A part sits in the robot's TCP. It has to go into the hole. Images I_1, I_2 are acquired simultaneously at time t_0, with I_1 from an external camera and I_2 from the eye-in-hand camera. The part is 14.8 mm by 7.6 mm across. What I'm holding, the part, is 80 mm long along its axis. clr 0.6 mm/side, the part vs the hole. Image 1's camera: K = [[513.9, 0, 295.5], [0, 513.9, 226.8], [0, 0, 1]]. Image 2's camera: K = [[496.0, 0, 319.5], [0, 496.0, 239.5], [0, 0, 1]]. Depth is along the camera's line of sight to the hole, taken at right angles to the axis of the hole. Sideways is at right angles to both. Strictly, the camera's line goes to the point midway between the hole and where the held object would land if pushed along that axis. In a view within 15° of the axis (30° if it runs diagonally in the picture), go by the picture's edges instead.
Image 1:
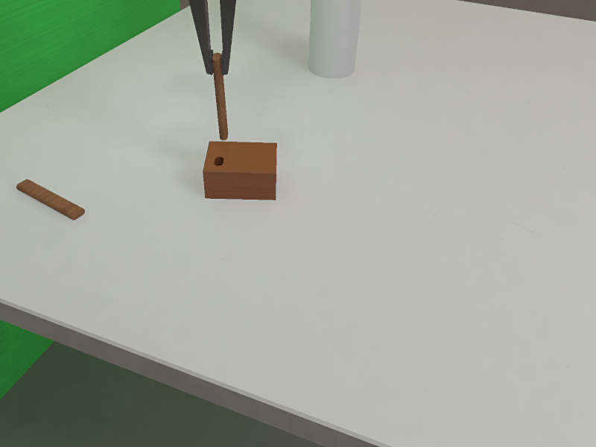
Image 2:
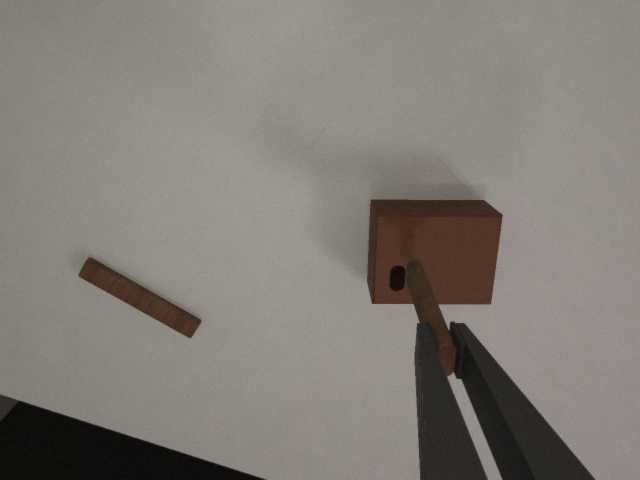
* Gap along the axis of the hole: 19.6 mm
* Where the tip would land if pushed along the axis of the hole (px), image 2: x=407, y=257
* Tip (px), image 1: x=224, y=136
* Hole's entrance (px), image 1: x=218, y=161
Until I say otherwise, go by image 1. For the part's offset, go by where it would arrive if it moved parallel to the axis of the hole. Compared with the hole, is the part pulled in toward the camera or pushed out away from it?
Pushed out
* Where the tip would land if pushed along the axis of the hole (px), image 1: x=225, y=154
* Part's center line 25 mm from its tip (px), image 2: x=421, y=293
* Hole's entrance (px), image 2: x=397, y=278
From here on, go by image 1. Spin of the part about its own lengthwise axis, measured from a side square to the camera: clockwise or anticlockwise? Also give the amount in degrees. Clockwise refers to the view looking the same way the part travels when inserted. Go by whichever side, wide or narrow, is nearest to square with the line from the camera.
Can't tell exactly from this view: probably between 30° clockwise and 2° clockwise. A closer look or another angle would help.
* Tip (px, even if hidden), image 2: x=413, y=271
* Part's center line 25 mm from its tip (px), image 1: x=221, y=113
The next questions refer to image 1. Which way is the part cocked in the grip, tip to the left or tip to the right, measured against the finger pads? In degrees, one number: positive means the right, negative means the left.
1
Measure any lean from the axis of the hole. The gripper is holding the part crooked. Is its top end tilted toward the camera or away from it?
toward
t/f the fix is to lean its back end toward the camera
false
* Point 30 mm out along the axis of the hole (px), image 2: x=406, y=302
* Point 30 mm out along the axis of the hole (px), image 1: x=217, y=133
